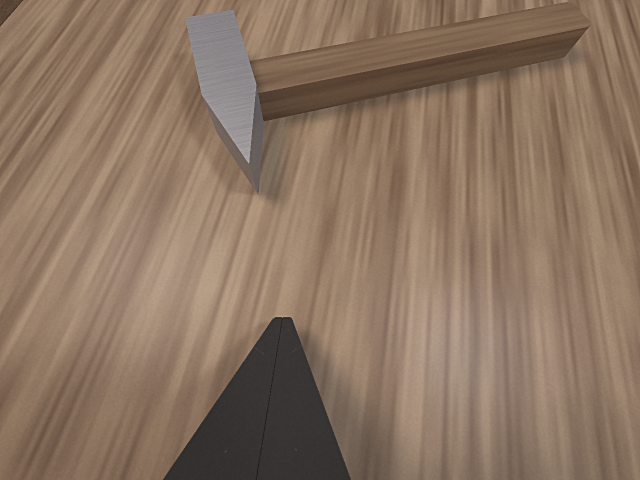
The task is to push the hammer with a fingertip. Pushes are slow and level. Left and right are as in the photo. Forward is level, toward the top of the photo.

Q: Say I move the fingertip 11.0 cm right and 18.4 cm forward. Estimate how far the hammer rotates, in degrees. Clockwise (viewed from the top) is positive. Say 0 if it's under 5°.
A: -17

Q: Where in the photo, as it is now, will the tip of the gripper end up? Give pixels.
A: (482, 5)
